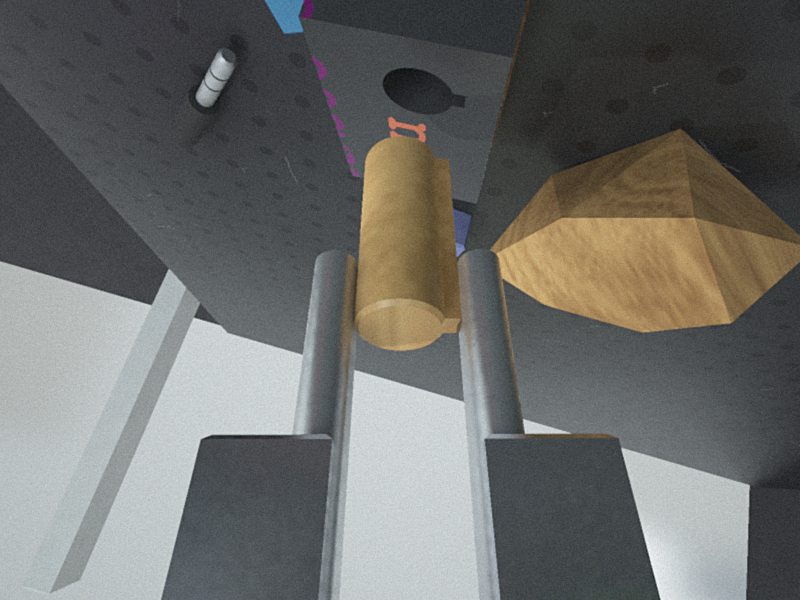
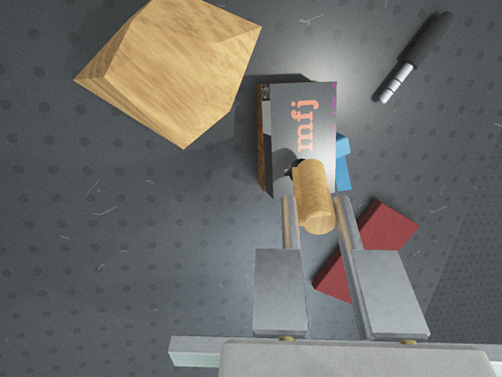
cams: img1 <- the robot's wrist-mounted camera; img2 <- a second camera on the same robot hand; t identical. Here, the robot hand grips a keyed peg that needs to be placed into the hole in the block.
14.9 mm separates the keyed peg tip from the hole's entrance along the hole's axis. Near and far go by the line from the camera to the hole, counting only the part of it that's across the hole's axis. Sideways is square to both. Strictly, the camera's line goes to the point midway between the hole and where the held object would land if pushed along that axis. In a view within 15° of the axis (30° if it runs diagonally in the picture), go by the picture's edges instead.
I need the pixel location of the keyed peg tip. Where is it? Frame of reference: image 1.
[401, 164]
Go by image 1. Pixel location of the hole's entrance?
[417, 92]
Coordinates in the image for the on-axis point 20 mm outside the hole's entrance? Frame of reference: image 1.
[393, 176]
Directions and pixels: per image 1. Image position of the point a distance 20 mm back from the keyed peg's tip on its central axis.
[400, 230]
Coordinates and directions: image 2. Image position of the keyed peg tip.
[310, 169]
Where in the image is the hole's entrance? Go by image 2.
[300, 171]
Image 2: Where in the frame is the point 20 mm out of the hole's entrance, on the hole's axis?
[313, 178]
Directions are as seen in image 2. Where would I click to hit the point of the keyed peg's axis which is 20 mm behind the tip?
[314, 192]
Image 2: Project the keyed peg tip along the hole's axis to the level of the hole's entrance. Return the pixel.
[300, 164]
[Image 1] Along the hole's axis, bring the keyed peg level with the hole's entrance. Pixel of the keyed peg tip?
[418, 104]
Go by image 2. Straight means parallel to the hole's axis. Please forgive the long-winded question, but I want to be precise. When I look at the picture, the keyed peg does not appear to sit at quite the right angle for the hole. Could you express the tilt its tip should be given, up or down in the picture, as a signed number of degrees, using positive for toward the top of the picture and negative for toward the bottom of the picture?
-29°
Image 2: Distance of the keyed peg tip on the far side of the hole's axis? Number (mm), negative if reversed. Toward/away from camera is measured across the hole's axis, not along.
-2.1
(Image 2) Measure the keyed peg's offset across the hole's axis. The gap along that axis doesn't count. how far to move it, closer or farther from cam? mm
farther, 2.1 mm
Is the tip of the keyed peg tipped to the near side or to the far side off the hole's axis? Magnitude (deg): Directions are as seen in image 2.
0°
